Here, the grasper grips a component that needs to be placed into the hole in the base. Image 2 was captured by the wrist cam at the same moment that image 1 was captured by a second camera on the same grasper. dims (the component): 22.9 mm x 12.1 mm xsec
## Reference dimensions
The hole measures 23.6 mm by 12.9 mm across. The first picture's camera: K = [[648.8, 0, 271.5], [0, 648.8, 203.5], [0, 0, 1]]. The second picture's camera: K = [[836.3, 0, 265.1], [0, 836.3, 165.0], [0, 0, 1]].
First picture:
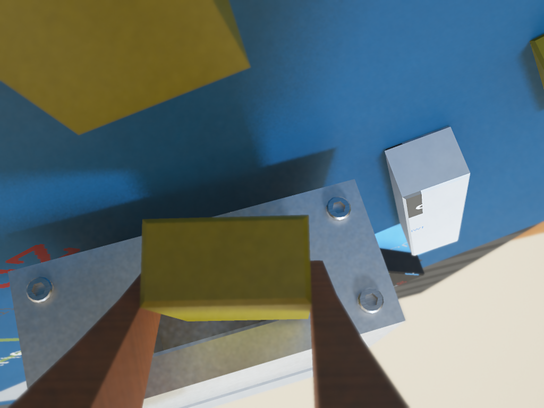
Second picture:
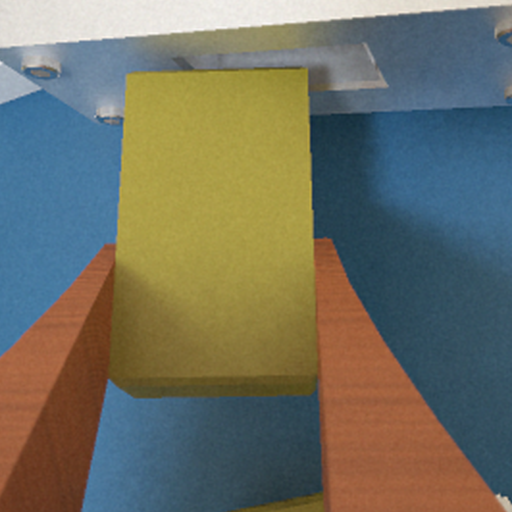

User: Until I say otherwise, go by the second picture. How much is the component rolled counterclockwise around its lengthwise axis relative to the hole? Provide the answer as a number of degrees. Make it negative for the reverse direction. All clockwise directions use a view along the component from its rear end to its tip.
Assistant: -16

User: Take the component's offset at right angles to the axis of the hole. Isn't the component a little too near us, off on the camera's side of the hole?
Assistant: No

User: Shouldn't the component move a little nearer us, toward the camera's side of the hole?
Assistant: Yes

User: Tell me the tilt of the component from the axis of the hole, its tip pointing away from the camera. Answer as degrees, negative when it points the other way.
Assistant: 7

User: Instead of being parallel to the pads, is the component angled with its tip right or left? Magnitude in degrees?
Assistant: 0°
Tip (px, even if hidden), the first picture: x=247, y=288
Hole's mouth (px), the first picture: x=205, y=302
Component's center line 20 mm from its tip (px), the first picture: x=237, y=276
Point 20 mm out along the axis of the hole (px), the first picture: x=198, y=279
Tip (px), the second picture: x=221, y=88
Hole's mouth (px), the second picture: x=281, y=72
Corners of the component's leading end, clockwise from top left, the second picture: x=134, y=71, x=301, y=66, x=301, y=103, x=148, y=108
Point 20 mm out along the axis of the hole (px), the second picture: x=272, y=223
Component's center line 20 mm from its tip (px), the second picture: x=219, y=231
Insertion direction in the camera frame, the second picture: [0.06, -0.96, 0.27]
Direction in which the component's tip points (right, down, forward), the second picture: [-0.01, -0.92, 0.38]
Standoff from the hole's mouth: 1.6 mm
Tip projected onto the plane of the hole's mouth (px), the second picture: x=222, y=77
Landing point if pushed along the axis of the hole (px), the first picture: x=247, y=290

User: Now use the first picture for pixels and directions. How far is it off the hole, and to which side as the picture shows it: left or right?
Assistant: 8.0 mm to the right

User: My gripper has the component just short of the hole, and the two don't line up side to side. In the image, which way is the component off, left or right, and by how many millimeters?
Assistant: Right, 8.0 mm
